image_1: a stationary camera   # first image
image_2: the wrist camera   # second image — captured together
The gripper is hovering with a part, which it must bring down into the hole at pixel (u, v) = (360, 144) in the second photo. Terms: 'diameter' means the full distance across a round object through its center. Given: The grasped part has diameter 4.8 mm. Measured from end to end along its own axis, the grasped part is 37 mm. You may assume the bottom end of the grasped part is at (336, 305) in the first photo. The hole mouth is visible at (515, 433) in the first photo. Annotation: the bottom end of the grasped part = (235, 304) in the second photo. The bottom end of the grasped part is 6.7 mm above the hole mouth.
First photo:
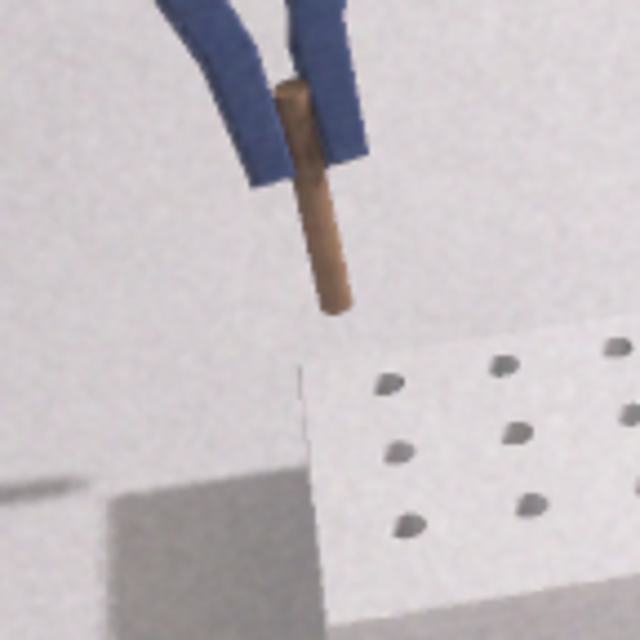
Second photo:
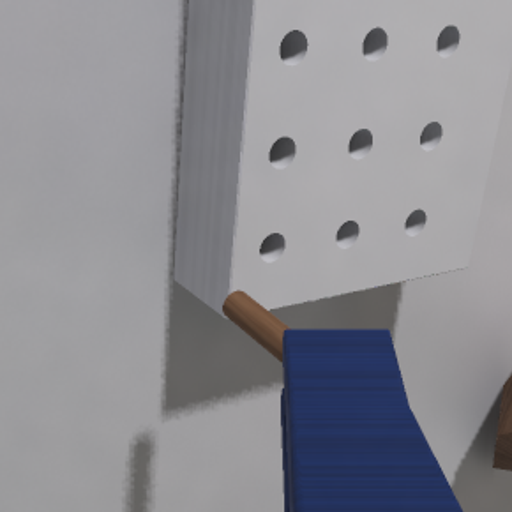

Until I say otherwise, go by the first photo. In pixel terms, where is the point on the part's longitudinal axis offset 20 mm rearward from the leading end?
(311, 188)
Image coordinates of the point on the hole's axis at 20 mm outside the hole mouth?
(501, 313)
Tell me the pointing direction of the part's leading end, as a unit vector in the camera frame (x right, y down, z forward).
[0.07, 0.85, 0.52]
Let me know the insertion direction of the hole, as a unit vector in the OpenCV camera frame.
[0.02, 0.87, 0.50]
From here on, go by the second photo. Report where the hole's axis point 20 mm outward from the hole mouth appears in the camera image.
(444, 180)
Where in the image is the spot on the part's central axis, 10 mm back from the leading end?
(271, 333)
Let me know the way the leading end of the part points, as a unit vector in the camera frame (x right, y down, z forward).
[-0.55, -0.49, 0.67]
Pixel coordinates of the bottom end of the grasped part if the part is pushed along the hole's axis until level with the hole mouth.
(212, 287)
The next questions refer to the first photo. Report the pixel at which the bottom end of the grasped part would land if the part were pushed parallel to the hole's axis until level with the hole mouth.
(342, 343)
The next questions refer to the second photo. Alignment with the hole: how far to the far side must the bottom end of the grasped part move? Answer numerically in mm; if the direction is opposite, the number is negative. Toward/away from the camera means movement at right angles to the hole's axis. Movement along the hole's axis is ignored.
13.1
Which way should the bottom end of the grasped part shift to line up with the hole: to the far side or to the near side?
far side
